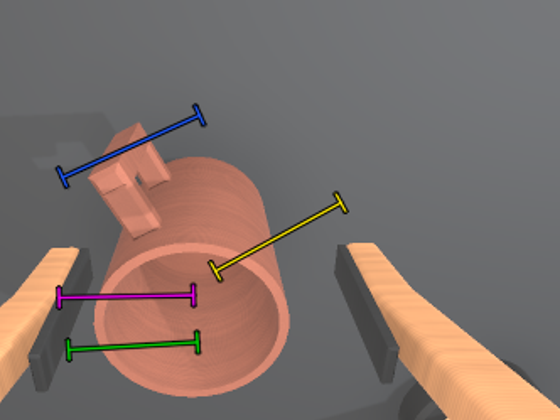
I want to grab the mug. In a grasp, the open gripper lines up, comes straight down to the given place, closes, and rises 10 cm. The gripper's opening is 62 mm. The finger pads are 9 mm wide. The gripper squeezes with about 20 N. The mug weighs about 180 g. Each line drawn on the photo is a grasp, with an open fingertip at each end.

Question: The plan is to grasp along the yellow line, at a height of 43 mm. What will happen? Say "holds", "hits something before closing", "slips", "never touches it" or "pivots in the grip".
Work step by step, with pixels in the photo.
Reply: Open fingertips: [215, 271] and [340, 202]
Way in: clear.
The fingers overlap it by 40 mm from their tips.
Width at the pads: 4 mm
Once gripped, the pads press on it head-on.
Weight: about 180 g
Center of mass: [189, 246], 35 mm horizontally from the middle of where it's gripped
The pads can hold that.
Answer: holds
